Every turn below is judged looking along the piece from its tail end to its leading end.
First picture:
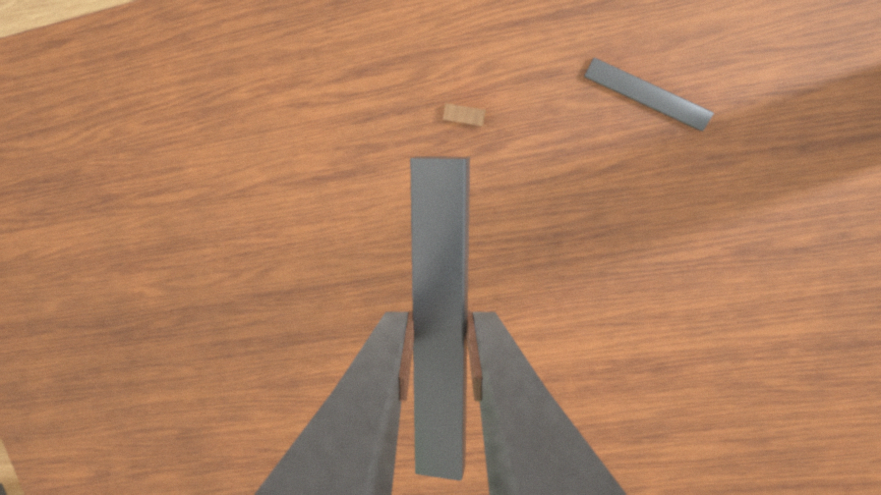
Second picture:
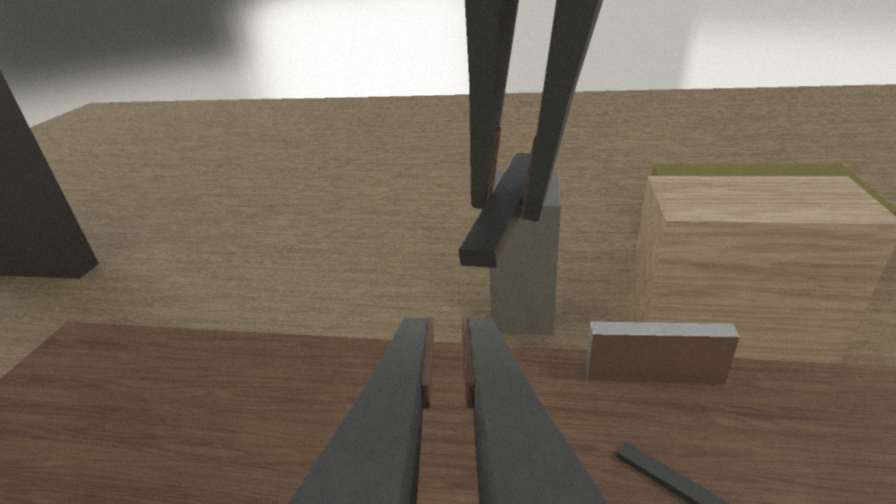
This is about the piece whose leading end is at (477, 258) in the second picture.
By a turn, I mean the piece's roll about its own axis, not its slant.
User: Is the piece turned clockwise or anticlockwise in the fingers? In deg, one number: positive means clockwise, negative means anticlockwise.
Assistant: +12
